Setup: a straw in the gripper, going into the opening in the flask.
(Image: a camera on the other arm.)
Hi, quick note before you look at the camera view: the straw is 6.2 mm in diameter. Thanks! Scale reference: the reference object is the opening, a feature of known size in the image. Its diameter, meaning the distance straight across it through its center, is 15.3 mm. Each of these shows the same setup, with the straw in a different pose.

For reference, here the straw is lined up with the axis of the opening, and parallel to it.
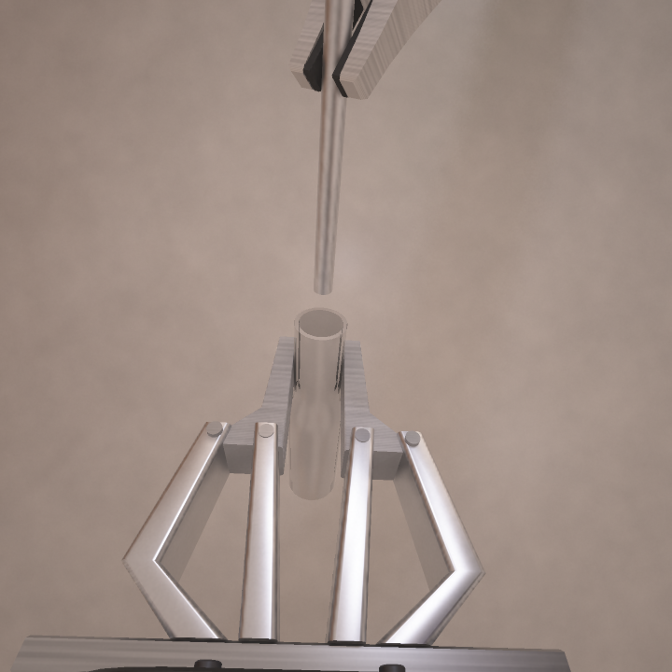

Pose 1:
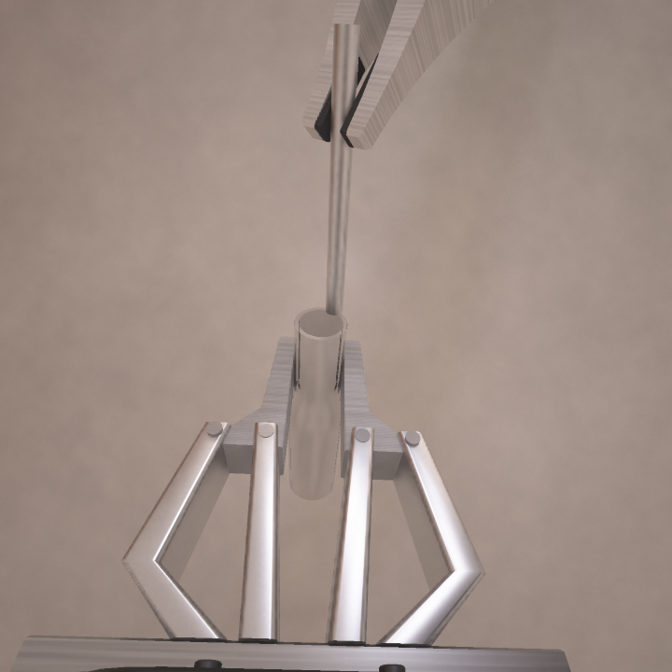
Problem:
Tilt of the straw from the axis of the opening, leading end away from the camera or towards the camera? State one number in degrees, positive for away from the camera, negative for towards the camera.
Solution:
-1
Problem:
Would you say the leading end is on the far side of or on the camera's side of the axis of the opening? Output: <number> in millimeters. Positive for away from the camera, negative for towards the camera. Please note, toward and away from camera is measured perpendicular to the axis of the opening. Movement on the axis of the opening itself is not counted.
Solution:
+6
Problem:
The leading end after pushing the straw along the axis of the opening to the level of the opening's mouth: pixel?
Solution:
(334, 313)

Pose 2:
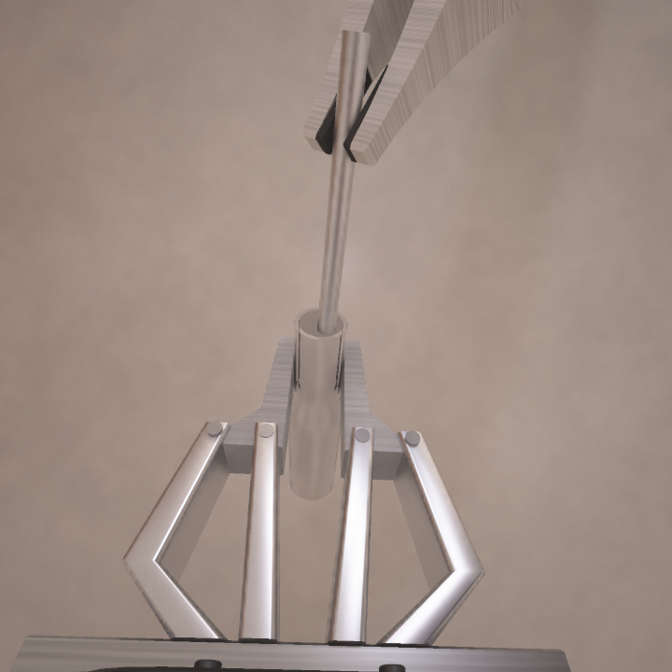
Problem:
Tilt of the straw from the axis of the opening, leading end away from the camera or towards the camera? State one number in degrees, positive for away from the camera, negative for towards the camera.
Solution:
-2
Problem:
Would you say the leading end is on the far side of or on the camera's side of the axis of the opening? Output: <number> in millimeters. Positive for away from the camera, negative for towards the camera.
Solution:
-4
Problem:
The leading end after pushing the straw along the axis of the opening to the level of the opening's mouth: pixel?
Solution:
(326, 330)

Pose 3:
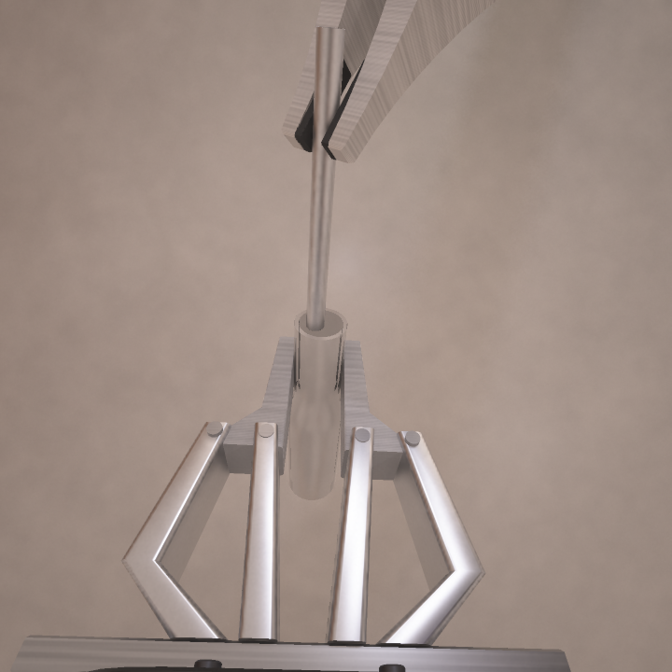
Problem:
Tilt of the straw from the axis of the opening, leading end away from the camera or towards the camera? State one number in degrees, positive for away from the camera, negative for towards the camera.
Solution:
0
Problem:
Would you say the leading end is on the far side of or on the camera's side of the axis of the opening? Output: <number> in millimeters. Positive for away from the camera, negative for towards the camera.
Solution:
-2
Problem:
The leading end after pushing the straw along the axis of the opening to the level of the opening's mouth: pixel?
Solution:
(315, 326)

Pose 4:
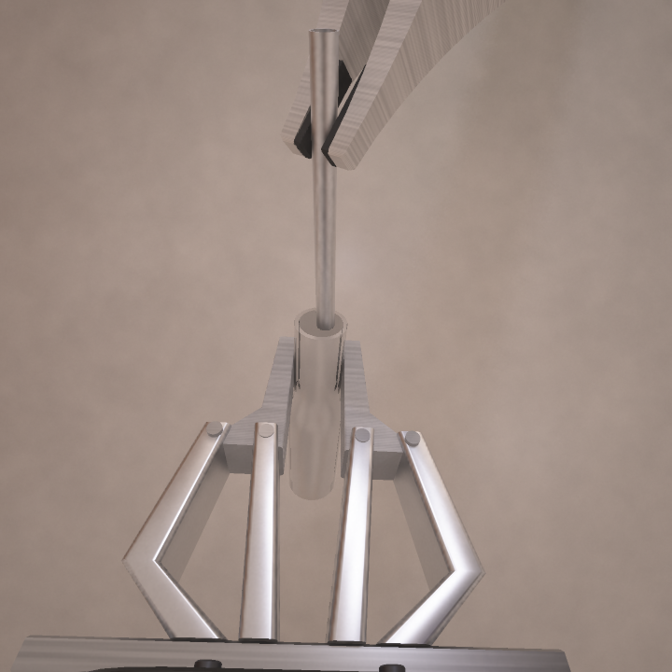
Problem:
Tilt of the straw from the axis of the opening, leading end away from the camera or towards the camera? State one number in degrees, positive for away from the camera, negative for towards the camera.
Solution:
+4
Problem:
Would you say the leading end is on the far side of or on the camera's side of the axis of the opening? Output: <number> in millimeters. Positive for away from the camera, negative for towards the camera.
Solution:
-1
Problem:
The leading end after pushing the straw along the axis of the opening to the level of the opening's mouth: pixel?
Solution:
(325, 325)

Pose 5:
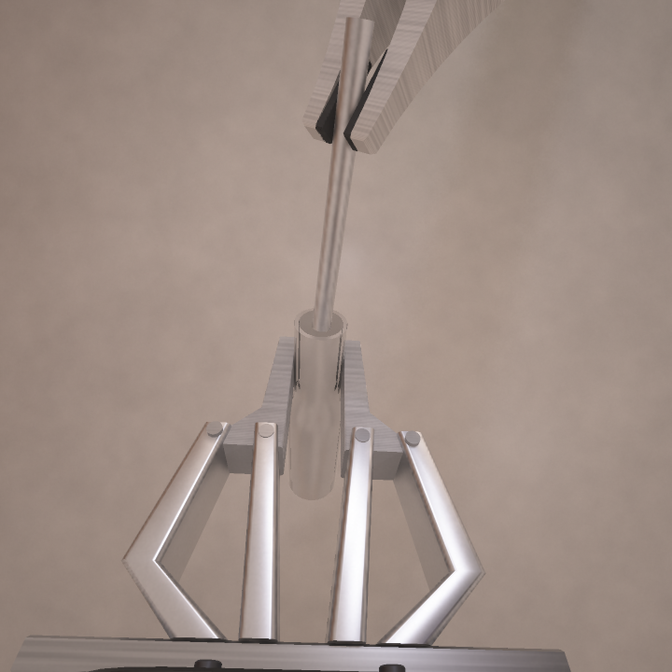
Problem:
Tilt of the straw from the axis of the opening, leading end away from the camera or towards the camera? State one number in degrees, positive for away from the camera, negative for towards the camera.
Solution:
-4
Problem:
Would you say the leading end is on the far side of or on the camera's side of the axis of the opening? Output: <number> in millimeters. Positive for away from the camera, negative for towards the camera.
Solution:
-5
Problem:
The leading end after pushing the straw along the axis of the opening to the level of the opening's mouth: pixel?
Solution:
(321, 332)
